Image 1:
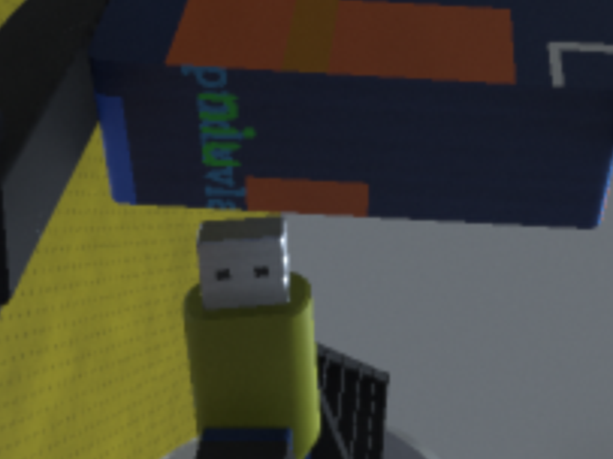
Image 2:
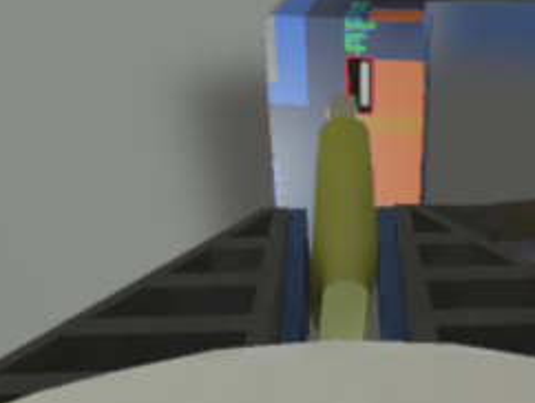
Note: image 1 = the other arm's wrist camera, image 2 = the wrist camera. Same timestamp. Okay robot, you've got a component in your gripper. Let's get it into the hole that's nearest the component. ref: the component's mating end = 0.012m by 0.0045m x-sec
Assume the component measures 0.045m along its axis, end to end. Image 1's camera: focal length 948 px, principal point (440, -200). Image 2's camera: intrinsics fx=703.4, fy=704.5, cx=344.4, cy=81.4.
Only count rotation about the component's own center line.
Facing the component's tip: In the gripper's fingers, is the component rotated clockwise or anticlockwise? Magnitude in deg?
Anticlockwise, 6 deg

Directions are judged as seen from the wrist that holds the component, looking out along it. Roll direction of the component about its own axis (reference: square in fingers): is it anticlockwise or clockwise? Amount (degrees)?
Clockwise, 6 deg

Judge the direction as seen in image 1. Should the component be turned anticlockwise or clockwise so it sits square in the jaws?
Clockwise

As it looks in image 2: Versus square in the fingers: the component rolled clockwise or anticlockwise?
Clockwise

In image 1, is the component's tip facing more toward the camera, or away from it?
Toward
